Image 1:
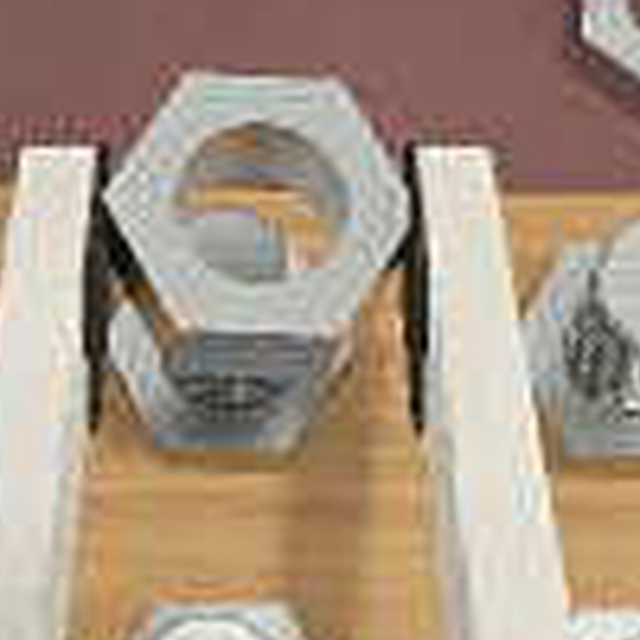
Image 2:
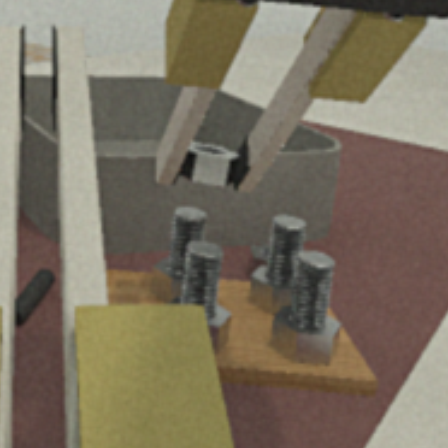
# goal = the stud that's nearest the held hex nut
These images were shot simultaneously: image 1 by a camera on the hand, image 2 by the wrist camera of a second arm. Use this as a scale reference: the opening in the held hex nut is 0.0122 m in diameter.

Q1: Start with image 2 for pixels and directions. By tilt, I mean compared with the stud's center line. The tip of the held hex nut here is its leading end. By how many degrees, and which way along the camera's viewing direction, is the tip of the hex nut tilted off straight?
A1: 5° toward the camera
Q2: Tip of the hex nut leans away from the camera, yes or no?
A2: No
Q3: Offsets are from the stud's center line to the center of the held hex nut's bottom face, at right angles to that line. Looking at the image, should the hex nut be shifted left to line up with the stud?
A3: Yes
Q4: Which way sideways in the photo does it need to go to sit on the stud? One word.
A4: left
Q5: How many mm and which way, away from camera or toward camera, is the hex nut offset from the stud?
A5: 2 mm toward the camera.
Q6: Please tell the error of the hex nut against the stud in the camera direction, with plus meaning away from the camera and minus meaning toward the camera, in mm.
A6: -2 mm
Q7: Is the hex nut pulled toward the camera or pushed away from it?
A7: pulled
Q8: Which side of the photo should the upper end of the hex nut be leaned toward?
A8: The left.
